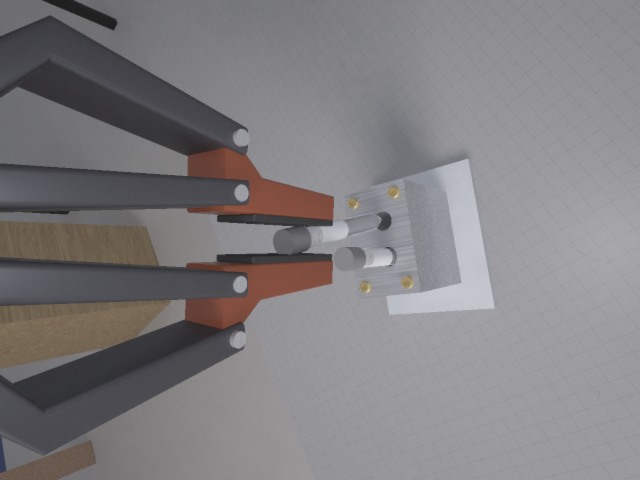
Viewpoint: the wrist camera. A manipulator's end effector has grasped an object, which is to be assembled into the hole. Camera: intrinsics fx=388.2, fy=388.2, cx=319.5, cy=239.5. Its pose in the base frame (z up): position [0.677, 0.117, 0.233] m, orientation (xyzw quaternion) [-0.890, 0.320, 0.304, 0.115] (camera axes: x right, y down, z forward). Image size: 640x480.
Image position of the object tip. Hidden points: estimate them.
(379, 219)

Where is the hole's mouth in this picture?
(382, 221)

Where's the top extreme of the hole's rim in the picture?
(384, 211)

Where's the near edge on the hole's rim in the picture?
(391, 221)

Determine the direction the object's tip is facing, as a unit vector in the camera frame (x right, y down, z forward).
[0.61, -0.16, 0.78]

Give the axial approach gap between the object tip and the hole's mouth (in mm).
2.1

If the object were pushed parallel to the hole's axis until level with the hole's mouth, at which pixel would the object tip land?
(381, 219)

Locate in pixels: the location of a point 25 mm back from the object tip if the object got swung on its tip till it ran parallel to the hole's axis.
(351, 216)

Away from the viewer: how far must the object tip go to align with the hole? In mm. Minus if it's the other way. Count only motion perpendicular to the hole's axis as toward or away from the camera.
-0.7

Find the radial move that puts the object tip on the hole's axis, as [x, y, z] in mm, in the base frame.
[0.1, -0.9, 0.0]

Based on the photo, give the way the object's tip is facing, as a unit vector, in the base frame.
[0.11, 0.13, -0.99]

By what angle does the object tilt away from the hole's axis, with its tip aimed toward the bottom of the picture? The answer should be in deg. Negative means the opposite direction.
-10

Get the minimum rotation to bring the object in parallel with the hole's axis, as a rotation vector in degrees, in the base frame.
[-7, 6, 0]
